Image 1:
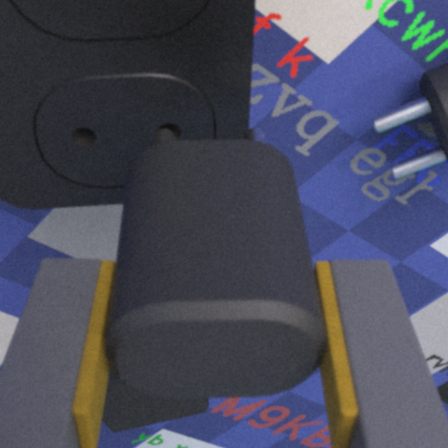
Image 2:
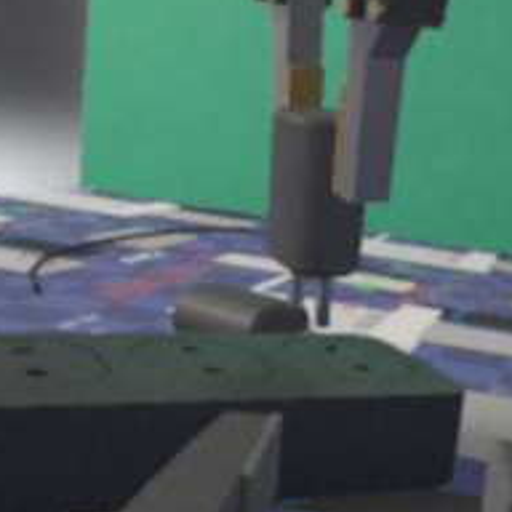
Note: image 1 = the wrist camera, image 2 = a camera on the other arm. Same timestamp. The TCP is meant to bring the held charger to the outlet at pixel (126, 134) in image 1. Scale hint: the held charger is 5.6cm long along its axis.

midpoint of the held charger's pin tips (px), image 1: (209, 135)
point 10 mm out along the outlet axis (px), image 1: (126, 164)
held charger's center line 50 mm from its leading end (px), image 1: (215, 324)
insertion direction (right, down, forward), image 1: [-0.09, -0.64, 0.76]
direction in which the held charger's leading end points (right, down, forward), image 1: [-0.02, -0.59, 0.81]
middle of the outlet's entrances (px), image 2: (347, 358)
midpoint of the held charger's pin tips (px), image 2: (308, 316)
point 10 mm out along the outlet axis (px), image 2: (351, 322)
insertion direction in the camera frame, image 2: [-0.13, 0.97, 0.23]
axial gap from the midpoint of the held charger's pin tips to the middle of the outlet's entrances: 7.4 mm
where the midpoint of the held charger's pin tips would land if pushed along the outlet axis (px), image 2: (305, 341)
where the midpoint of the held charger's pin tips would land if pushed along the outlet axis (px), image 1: (206, 113)
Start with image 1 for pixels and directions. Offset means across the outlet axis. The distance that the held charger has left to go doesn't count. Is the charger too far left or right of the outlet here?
right
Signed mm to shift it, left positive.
18.0 mm
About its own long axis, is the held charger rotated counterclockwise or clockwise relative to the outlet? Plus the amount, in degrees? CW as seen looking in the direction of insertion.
0°
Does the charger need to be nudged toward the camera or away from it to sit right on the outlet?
Away from it
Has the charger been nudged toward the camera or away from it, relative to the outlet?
Toward it
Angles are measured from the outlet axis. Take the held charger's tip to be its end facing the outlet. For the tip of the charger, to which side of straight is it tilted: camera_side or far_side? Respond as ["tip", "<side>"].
["tip", "far_side"]
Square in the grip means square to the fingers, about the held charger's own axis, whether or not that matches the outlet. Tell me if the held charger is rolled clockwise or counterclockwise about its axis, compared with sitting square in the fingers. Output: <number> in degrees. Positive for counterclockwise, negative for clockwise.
0
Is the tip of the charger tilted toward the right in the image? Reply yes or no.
yes
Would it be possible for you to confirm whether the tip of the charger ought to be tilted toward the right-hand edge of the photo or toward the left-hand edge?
It ought to be tilted toward the left-hand edge.
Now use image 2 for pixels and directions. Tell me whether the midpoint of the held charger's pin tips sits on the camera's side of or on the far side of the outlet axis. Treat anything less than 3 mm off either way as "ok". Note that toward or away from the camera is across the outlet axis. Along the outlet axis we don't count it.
far side
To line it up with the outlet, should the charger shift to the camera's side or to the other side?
the camera's side
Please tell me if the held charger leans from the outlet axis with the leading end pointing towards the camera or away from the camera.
away
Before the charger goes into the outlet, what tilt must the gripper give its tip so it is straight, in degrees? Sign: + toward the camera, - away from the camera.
+5°
